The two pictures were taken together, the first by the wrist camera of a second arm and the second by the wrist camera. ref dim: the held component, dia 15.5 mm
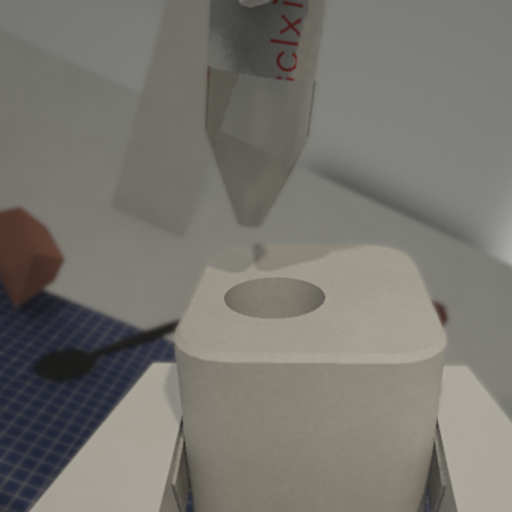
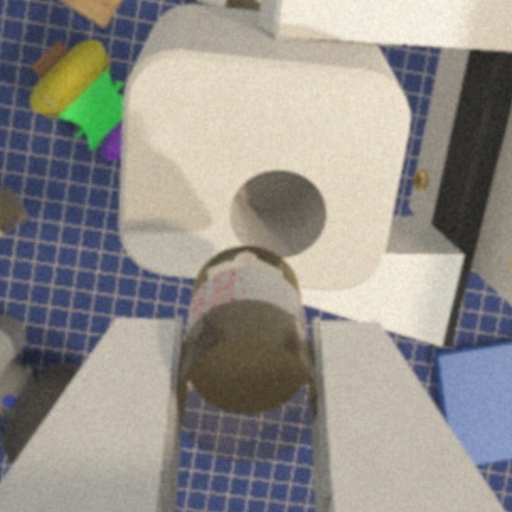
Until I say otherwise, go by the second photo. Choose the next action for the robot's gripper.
Swing the held component's rear end 7.0° away from the camera, pivoting on its leading end. Shift the held component 5.3 mm right and 3.5 mm towards the camera. Then slide it straight in.

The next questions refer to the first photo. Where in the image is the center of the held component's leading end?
[249, 223]

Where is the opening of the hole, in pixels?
[275, 296]

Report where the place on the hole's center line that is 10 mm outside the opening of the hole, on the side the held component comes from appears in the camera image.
[273, 236]

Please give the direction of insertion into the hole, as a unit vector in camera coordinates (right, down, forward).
[-0.02, 0.89, 0.46]

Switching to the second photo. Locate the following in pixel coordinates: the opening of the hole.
[278, 215]

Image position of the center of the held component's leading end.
[246, 263]

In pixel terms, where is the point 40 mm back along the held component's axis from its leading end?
[247, 383]

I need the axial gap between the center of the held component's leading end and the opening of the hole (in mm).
10.4 mm

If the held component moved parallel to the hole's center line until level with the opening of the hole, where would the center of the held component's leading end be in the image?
[246, 235]

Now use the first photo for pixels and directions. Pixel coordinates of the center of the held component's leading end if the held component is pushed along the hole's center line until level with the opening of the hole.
[251, 284]
